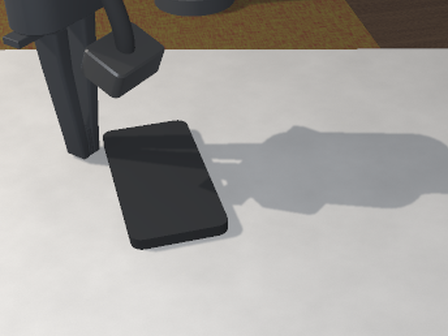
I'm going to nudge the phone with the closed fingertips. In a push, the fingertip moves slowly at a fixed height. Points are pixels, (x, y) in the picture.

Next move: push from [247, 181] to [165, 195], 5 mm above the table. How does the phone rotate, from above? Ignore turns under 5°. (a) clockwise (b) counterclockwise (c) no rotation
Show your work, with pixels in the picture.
In the picture, it goes mostly left.
The center of mass is at [161, 179].
The push's line passes below the center of mass.
Pushing left, below the center of mass, turns it clockwise.
Answer: a
